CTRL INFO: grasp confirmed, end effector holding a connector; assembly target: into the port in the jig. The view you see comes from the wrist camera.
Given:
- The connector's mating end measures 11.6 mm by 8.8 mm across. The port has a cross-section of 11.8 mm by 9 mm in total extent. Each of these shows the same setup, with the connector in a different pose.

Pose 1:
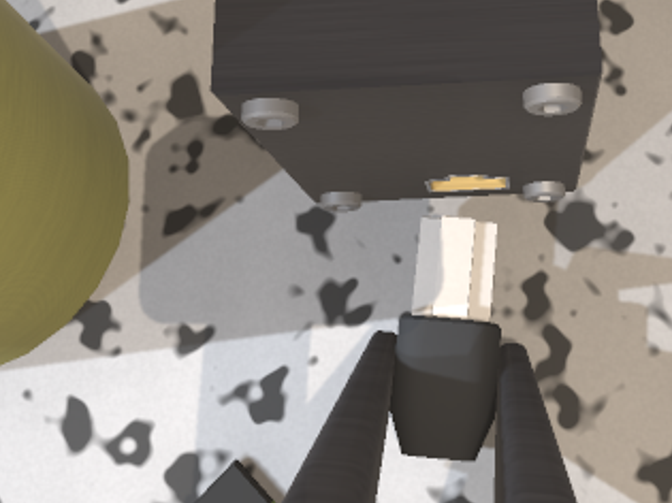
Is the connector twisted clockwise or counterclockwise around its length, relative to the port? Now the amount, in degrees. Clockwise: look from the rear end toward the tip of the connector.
Clockwise, 1 degree
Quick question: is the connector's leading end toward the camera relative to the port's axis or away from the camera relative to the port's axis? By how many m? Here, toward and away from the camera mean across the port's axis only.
Away, 0.0003 m
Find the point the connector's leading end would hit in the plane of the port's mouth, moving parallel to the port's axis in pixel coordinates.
(458,185)

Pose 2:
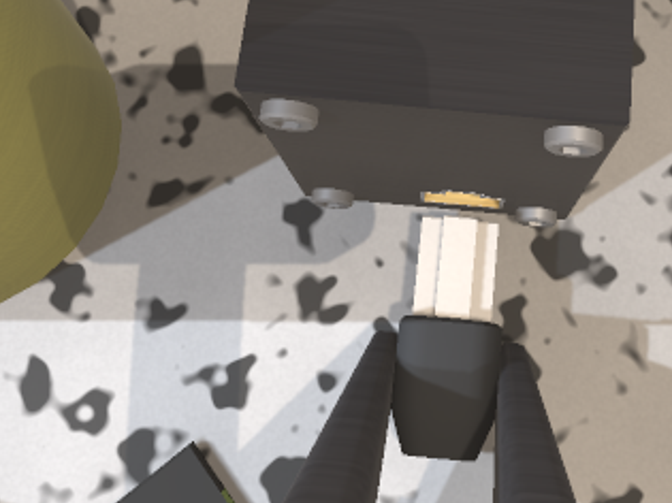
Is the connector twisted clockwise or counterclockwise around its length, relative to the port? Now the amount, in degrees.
0 degrees
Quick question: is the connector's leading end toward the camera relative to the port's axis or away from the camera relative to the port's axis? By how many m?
0.0000 m
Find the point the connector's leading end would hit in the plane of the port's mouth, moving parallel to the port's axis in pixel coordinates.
(462,200)

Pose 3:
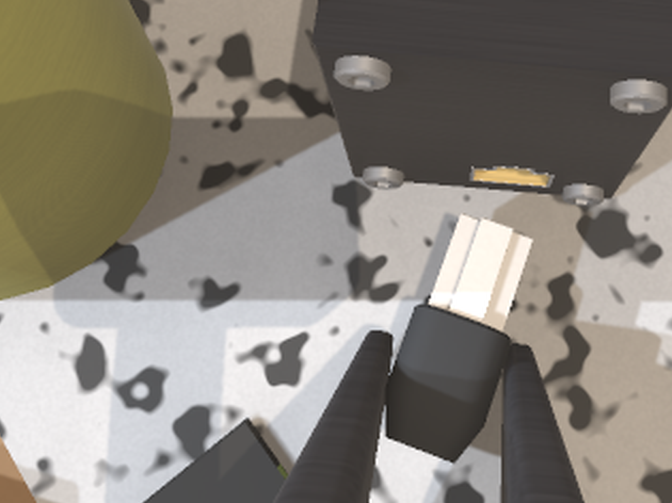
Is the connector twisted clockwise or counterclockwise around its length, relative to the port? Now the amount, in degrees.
0 degrees
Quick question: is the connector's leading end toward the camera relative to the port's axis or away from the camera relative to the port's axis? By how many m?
Toward, 0.0005 m
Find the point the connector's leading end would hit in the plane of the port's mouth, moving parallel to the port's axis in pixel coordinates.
(499,175)

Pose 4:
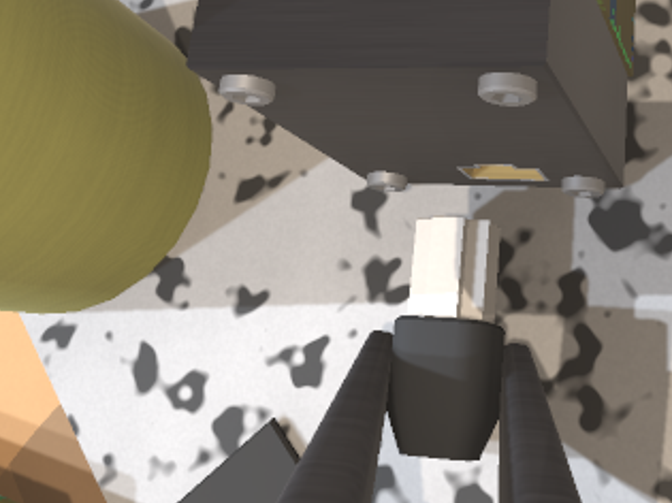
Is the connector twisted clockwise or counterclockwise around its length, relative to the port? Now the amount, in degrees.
Counterclockwise, 1 degree
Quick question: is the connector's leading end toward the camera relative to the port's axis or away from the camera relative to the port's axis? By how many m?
Away, 0.0020 m
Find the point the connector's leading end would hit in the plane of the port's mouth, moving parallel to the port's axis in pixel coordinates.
(463,173)

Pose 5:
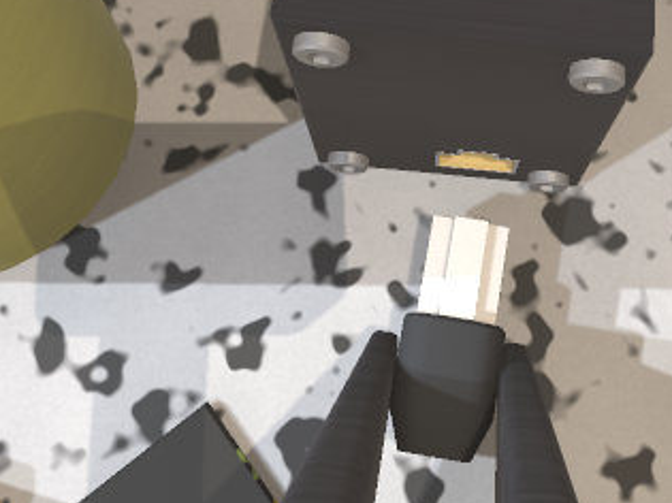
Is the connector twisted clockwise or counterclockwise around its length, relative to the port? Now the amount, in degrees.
0 degrees
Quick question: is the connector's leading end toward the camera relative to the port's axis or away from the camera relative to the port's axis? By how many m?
0.0000 m
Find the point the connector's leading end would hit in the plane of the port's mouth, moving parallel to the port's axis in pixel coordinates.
(475,163)

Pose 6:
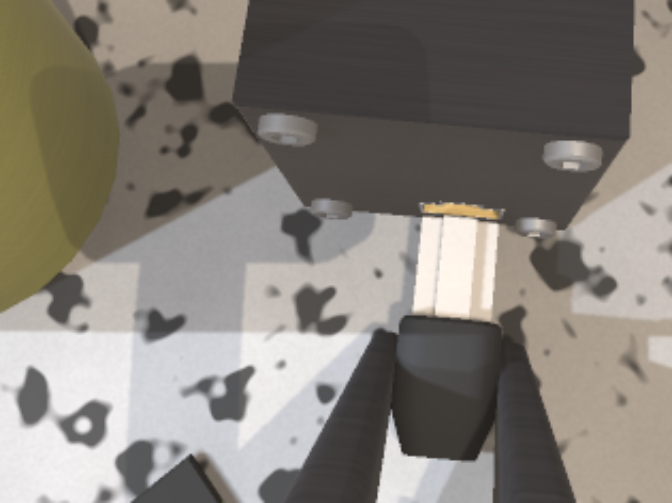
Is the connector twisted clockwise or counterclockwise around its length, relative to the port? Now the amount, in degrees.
0 degrees
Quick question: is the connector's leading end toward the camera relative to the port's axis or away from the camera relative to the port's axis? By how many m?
0.0000 m
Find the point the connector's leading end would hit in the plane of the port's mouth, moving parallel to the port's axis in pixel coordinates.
(461,211)

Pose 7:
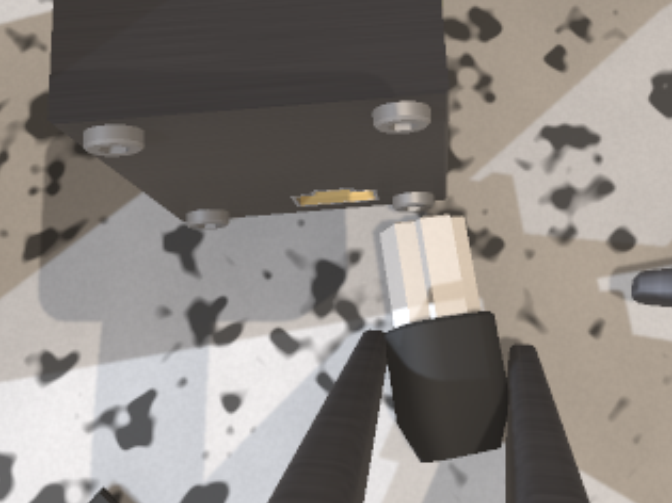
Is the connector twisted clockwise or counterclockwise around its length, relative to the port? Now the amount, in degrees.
Clockwise, 23 degrees
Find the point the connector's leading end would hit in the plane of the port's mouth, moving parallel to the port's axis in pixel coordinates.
(419,191)
